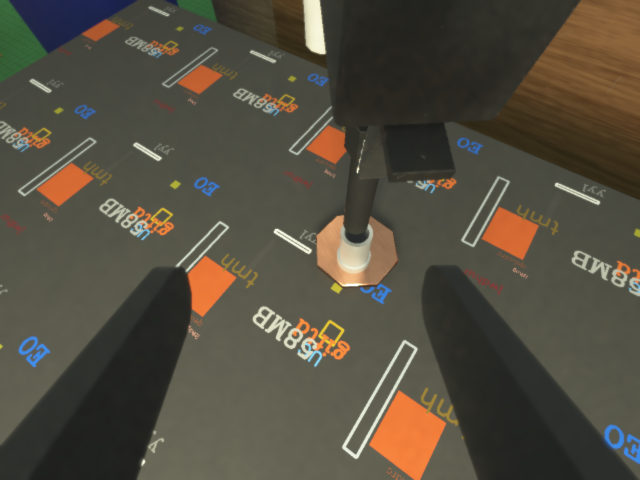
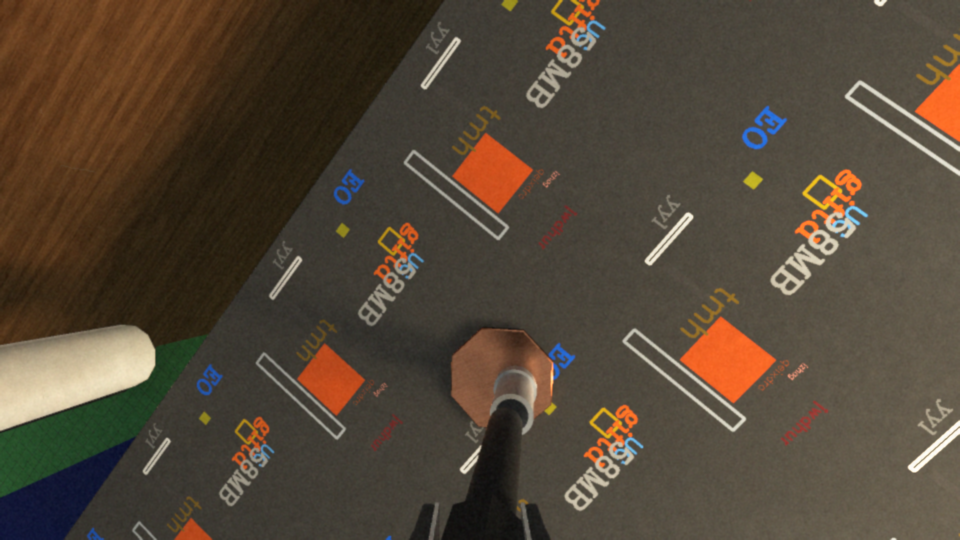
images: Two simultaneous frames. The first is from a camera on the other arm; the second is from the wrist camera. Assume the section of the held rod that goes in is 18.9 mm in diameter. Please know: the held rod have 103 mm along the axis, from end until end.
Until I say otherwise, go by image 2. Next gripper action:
Shift the held rod 3 mm right and 2 mm toward the camera. Then push it straight in.
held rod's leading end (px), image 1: [355, 223]
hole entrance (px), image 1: [356, 232]
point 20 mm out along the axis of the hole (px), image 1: [358, 218]
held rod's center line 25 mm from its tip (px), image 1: [358, 204]
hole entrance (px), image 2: [511, 415]
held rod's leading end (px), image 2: [505, 424]
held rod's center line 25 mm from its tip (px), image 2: [501, 447]
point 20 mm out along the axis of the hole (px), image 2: [509, 432]
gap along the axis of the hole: 9 mm
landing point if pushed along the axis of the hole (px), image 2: [506, 417]
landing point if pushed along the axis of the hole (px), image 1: [354, 229]
